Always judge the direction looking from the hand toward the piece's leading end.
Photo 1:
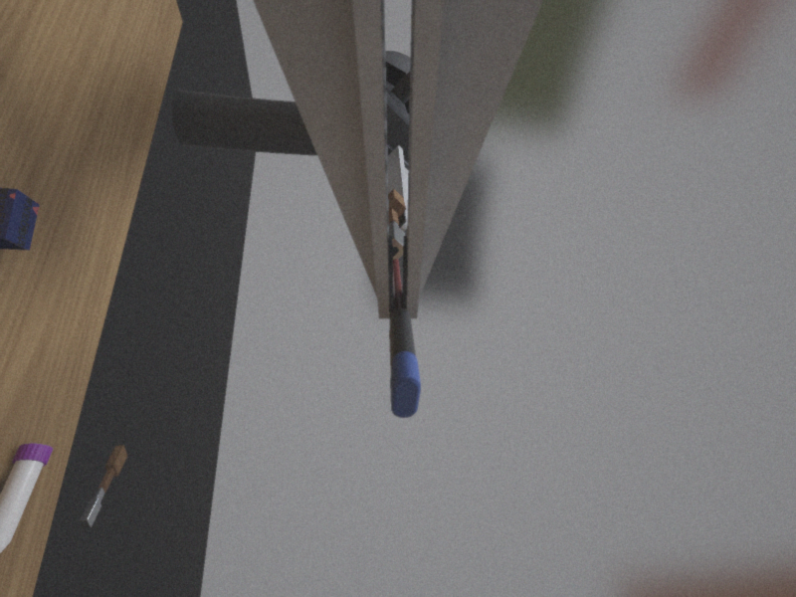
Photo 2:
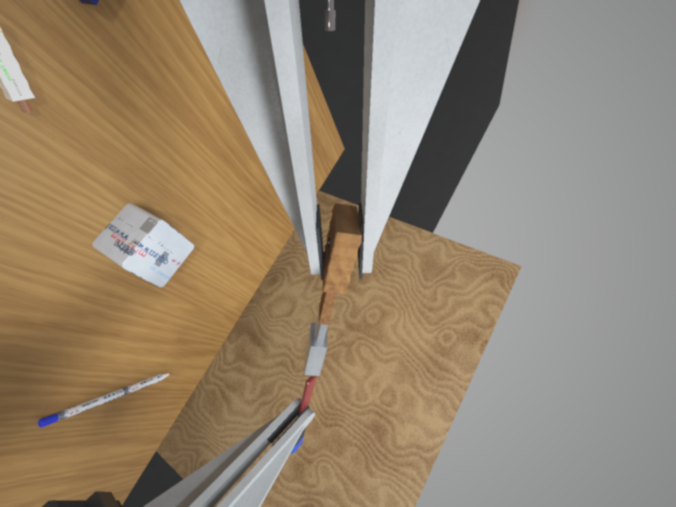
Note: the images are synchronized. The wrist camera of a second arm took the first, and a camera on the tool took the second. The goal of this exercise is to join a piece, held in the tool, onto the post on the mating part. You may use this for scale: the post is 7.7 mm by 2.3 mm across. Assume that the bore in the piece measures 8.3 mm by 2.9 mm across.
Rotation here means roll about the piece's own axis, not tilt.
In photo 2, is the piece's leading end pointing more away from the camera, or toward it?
Away
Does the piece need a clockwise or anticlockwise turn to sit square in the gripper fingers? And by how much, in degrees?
Clockwise, 1°
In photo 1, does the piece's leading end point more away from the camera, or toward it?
Toward
